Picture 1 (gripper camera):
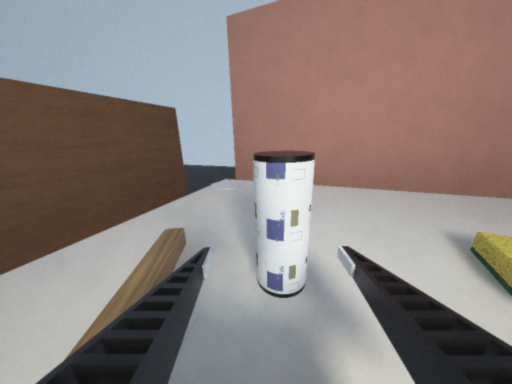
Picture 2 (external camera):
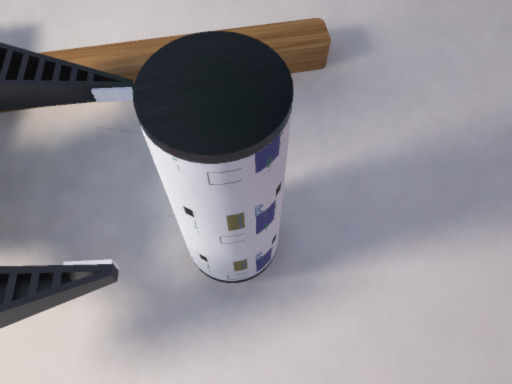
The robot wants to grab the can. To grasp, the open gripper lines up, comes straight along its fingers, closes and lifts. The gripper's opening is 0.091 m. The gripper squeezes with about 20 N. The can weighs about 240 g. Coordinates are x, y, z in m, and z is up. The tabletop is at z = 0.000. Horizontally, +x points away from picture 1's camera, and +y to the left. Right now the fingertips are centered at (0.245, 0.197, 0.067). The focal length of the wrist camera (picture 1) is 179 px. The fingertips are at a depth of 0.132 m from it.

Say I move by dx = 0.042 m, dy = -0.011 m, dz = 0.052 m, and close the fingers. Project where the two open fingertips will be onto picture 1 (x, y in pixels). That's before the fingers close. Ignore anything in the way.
(231, 171) and (335, 169)

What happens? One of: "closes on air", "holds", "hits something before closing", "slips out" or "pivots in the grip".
holds
